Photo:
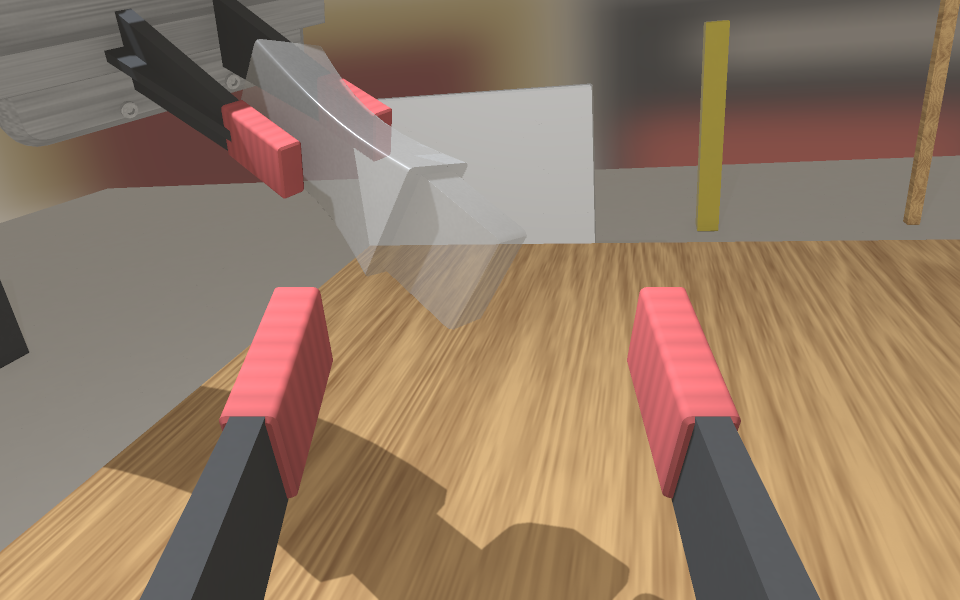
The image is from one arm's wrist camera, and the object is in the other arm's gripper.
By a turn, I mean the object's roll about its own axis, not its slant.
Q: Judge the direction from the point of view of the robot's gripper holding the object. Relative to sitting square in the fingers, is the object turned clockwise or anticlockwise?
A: Anticlockwise
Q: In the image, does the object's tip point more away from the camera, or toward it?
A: Toward
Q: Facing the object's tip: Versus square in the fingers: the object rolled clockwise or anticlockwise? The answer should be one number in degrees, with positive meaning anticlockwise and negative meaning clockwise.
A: -18
